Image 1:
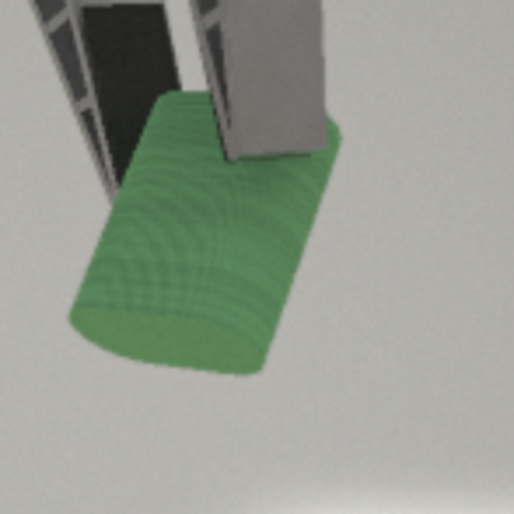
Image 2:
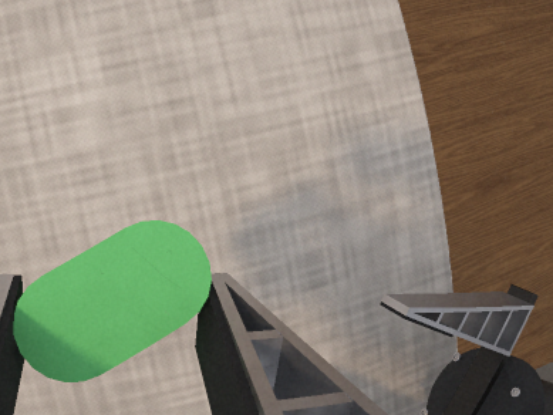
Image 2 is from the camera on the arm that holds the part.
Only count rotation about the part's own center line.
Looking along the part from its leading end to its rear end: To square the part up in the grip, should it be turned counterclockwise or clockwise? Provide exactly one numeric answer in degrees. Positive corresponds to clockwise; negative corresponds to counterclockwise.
-30.9
